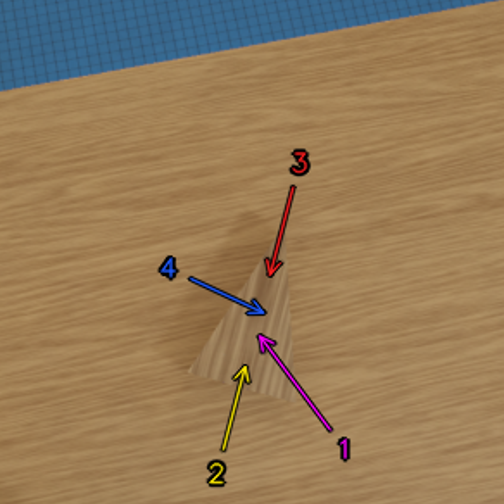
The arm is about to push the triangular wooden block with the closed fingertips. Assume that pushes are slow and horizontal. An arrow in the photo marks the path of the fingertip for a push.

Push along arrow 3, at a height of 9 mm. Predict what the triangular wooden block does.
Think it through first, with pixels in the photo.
The push goes from (293, 187) to (270, 274).
In the photo, it goes mostly down.
The center of mass is at (254, 332).
The push's line passes through the center of mass.
Pushing down, through the center of mass, slides it with almost no turn.
Answer: It slides along with almost no turn.
